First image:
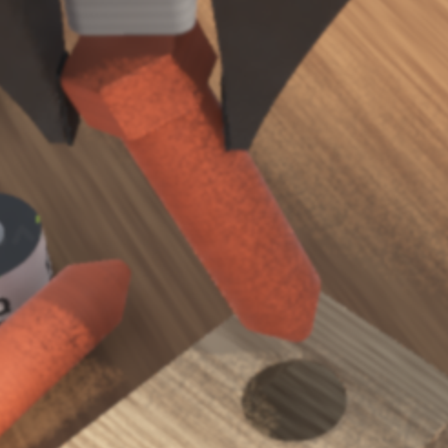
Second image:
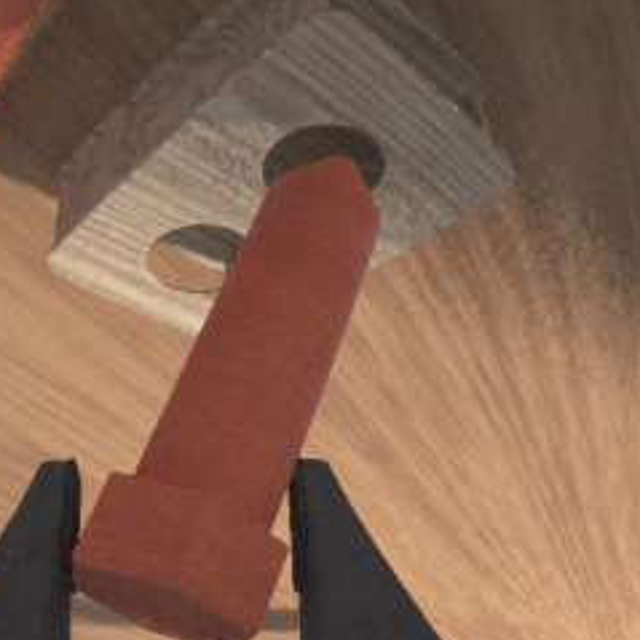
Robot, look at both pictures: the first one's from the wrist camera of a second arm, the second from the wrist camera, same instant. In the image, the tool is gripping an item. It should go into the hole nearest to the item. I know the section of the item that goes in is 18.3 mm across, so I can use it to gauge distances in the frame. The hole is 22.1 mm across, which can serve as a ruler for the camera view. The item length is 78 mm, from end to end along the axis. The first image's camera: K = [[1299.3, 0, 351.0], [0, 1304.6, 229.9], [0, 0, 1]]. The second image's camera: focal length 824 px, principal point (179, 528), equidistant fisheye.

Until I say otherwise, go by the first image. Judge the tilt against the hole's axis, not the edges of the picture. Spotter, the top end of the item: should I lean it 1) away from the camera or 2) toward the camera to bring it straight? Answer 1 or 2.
2

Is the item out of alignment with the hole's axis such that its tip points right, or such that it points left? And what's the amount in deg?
21.7° right

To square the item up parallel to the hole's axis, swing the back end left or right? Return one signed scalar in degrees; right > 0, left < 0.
+21.7

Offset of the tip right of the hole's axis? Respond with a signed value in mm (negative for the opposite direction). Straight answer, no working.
+1.5

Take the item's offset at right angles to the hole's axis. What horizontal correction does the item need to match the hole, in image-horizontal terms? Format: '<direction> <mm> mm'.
left 1.5 mm

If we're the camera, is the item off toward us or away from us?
away from us

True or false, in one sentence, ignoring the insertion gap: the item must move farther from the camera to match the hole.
False, it must not move farther from the camera.
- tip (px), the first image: (299, 332)
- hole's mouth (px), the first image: (294, 396)
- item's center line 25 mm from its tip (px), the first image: (250, 251)
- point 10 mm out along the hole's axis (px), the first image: (293, 365)
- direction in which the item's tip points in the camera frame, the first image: [0.36, 0.68, 0.64]
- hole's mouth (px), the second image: (324, 172)
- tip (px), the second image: (341, 168)
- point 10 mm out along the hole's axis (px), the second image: (330, 212)
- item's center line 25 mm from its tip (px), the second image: (296, 277)
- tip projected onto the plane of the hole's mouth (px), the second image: (335, 132)
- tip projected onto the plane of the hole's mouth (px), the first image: (300, 360)

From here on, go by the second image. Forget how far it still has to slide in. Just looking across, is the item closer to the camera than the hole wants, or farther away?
closer

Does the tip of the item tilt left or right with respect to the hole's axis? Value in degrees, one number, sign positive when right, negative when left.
+21.1

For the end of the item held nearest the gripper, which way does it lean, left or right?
left

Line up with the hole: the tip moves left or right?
left
